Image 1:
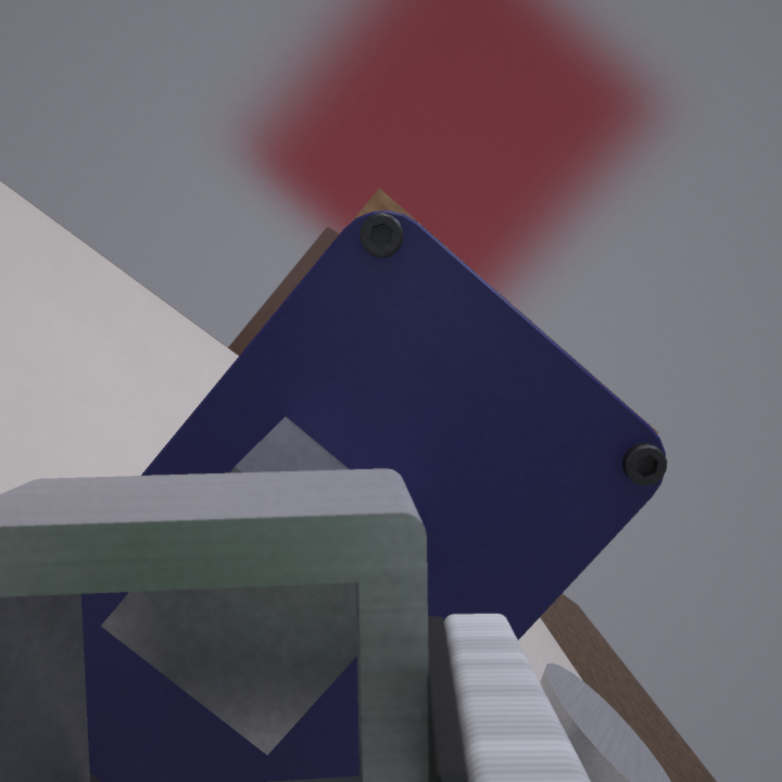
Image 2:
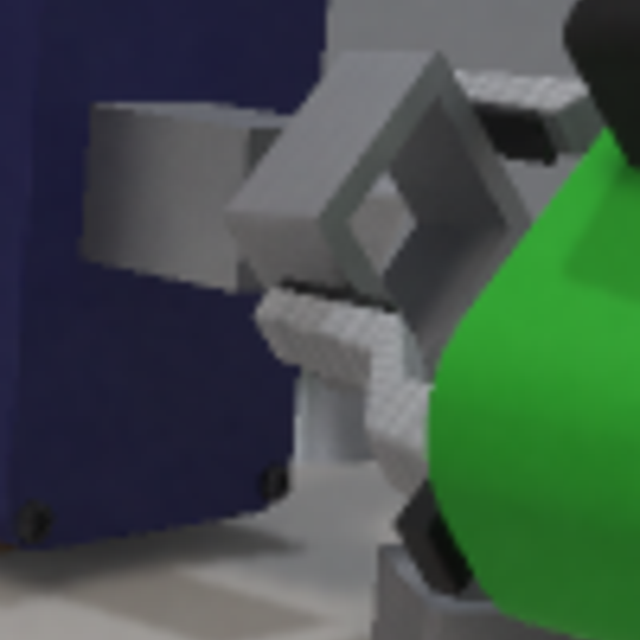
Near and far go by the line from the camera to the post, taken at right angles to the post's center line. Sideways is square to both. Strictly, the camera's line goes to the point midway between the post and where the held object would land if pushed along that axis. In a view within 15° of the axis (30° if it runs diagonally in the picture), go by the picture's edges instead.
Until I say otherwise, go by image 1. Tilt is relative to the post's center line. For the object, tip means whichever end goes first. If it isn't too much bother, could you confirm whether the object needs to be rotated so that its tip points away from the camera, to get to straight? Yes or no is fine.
No
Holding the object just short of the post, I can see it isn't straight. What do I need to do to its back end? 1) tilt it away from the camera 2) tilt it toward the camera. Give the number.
1
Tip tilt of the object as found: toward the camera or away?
As found, the tip is tilted 5.1° away from the camera.
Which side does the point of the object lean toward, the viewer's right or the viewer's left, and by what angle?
The viewer's left, 2.6°
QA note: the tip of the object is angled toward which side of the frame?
Left
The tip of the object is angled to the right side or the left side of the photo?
It is angled to the left side.
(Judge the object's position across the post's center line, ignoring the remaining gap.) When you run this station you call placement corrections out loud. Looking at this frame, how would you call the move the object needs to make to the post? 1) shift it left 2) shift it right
2
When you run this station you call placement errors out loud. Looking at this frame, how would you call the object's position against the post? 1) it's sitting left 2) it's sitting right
1
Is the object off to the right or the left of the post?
It's off to the left.
